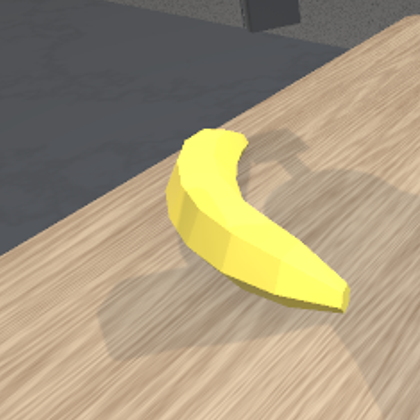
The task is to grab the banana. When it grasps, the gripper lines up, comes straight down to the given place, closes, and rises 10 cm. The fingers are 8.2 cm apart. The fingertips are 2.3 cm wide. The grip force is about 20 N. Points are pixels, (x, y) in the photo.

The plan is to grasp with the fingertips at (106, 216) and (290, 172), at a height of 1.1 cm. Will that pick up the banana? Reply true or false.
true
